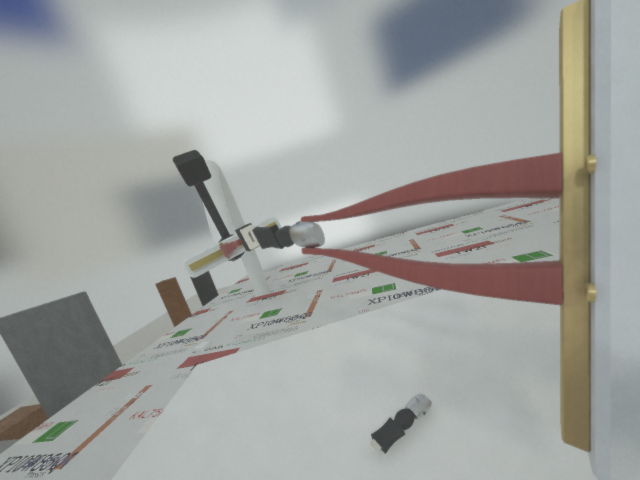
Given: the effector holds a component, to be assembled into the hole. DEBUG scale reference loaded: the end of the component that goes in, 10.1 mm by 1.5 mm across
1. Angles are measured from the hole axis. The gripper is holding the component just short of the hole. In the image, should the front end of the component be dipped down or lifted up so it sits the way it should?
up
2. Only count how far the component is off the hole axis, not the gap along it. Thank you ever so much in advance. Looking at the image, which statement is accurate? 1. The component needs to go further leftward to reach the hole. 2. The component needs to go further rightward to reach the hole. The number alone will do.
2
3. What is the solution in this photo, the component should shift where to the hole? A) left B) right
B
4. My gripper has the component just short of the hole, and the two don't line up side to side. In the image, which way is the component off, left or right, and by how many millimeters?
Left, 1.5 mm
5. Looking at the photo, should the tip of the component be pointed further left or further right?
It should be pointed further right.
